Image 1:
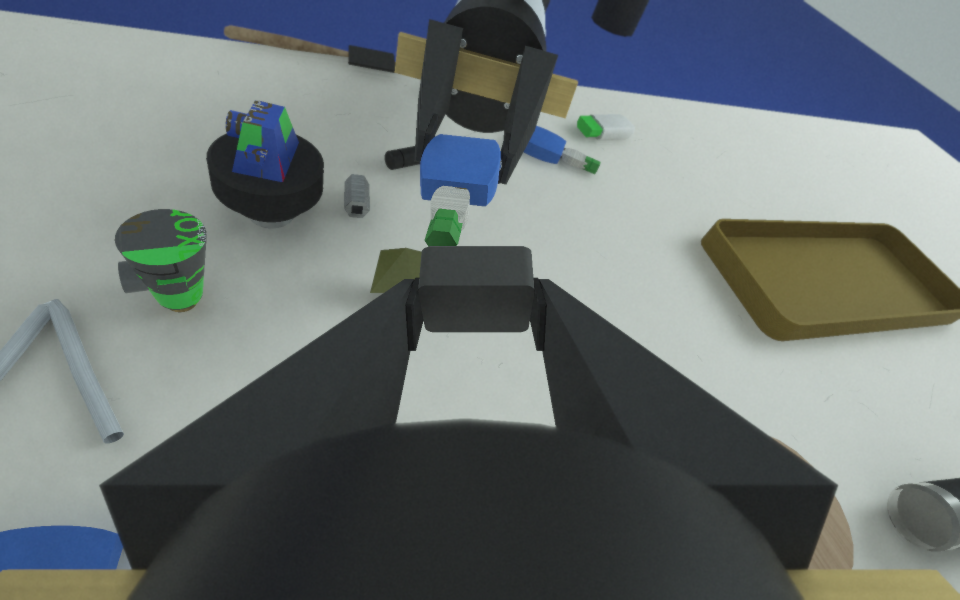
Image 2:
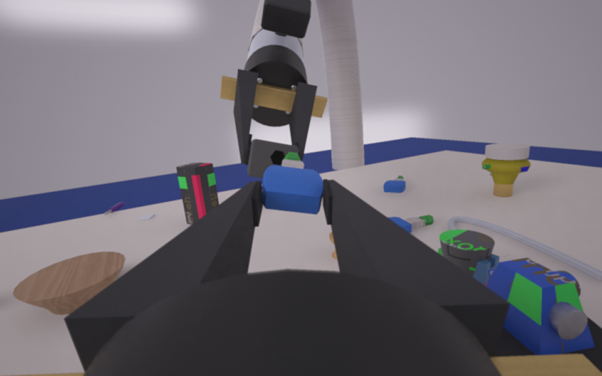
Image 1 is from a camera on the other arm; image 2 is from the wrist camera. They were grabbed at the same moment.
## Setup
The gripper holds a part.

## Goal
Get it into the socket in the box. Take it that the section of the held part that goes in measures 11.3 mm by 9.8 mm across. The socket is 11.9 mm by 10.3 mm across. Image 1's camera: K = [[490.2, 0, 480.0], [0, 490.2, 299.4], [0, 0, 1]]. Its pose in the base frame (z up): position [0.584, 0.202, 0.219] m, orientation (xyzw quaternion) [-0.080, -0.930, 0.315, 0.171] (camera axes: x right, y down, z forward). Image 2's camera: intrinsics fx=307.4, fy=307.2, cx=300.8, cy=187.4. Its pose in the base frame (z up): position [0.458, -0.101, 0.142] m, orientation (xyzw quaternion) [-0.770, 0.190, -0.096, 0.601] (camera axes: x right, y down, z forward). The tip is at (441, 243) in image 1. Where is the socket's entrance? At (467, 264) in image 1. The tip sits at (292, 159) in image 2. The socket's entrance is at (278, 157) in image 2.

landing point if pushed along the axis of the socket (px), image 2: (290, 158)

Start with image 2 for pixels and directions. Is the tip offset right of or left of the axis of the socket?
right

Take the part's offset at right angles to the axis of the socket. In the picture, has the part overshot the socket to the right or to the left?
It has overshot to the right.
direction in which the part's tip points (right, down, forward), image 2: [-0.03, -0.37, 0.93]

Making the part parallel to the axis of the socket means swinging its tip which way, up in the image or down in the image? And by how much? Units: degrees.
13° down

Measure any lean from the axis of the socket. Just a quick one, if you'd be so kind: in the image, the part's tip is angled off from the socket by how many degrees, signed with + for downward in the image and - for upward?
-13°
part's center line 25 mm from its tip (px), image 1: (451, 203)
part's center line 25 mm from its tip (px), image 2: (292, 170)
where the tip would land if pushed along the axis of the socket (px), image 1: (439, 262)

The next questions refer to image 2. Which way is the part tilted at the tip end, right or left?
Right
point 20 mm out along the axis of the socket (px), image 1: (468, 218)
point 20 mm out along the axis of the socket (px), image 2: (281, 159)
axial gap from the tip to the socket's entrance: 8 mm

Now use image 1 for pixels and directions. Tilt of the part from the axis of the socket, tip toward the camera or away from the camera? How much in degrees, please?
14° toward

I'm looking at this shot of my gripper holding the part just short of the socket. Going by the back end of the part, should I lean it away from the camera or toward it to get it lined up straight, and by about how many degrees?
Toward the camera, 14°
